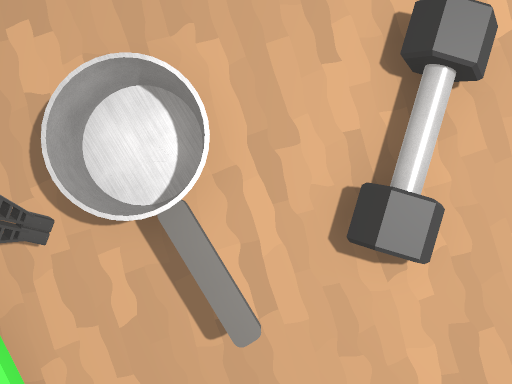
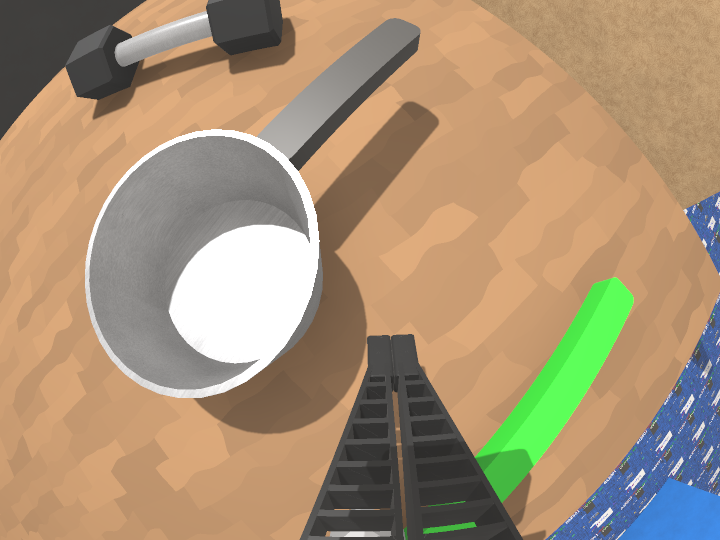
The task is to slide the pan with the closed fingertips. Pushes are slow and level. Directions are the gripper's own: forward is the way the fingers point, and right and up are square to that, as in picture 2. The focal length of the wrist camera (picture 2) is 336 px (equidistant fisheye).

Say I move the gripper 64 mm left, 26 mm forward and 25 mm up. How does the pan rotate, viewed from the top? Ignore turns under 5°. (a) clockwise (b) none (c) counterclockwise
b

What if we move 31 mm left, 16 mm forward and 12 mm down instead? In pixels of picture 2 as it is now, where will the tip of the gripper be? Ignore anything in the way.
(325, 339)

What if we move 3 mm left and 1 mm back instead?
(383, 345)

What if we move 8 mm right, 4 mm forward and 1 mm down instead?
(407, 338)
